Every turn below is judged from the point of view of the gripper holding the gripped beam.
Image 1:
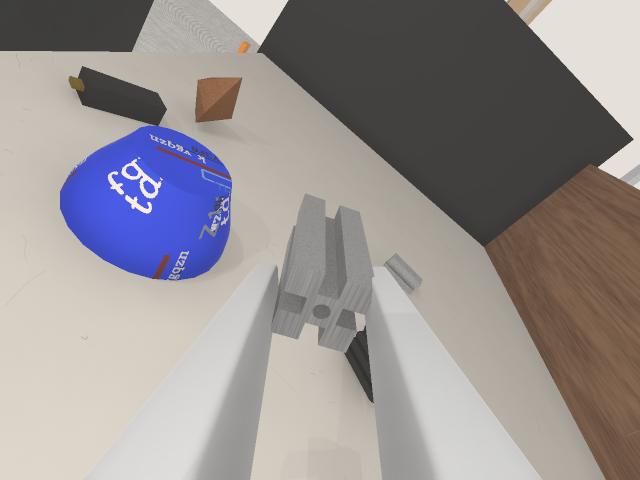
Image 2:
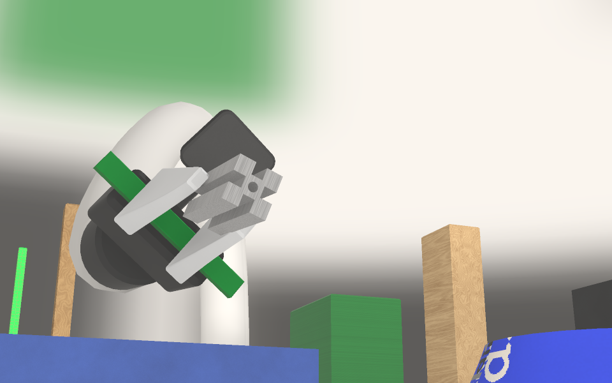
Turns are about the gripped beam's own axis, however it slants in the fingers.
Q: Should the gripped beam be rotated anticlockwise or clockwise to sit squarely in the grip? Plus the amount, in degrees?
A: 18° anticlockwise
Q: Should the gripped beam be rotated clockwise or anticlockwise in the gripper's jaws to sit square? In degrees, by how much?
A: 18° anticlockwise
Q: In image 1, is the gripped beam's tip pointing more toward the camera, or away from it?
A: Away
